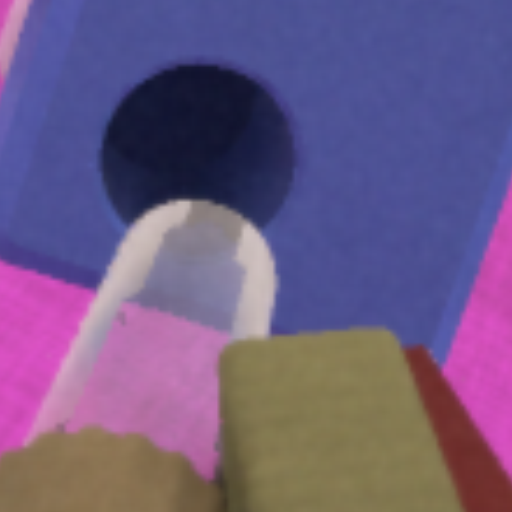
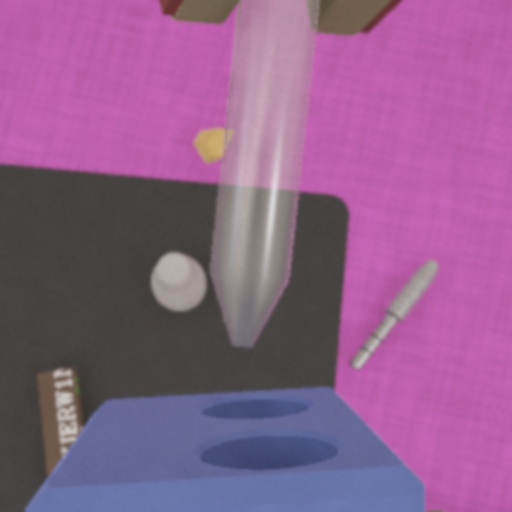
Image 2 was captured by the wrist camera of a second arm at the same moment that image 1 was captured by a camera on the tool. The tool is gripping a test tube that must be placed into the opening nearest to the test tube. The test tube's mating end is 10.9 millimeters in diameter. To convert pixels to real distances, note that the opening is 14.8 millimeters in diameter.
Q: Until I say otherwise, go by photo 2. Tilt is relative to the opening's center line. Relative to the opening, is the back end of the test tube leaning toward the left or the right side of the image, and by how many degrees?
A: Toward the right side, 9 degrees
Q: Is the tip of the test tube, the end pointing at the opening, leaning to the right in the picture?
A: No
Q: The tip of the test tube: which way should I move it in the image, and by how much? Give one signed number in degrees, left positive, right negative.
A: -9°
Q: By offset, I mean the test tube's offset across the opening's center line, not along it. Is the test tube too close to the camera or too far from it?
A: Too far
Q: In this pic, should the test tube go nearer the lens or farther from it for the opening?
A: Nearer
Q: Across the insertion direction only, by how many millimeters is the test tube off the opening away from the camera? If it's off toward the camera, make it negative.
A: +3.6 mm
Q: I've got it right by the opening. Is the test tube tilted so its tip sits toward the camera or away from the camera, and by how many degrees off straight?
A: Tip toward the camera, 4°
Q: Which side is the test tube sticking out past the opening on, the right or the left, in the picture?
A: left
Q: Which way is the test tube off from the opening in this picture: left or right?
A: left
